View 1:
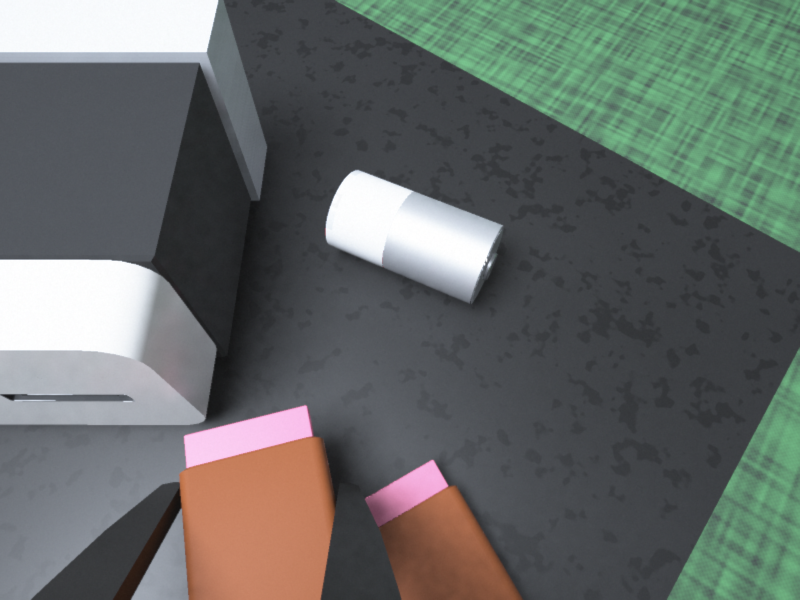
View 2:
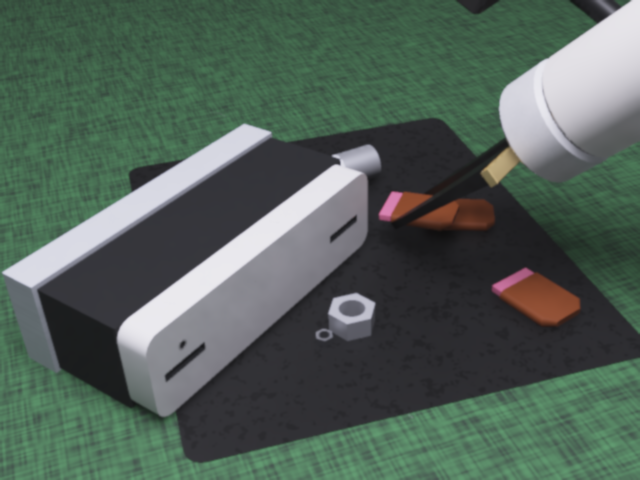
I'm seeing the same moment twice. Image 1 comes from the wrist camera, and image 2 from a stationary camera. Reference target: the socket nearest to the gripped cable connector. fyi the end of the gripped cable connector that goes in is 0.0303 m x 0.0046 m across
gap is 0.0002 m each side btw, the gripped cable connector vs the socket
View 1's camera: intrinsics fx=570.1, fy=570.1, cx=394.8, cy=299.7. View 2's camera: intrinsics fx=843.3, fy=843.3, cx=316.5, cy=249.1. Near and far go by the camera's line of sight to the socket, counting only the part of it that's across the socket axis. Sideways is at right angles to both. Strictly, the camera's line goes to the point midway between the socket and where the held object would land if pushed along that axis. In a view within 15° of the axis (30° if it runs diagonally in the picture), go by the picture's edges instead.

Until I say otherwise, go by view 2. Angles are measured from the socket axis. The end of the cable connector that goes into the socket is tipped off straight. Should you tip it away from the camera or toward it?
away
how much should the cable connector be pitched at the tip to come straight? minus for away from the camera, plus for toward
-11°
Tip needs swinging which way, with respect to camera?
Away from the camera.
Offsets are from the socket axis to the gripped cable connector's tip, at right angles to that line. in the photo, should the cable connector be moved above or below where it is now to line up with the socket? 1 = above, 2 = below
2
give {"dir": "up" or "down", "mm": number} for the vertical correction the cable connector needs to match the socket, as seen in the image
{"dir": "down", "mm": 24}
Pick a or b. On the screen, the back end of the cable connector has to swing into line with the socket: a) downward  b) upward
a
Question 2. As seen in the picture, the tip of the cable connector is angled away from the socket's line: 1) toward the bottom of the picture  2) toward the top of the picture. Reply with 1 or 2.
1
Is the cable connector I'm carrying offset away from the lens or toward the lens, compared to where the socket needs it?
It's offset away from the lens.
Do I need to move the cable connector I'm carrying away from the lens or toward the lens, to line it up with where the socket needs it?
I need to move it toward the lens.
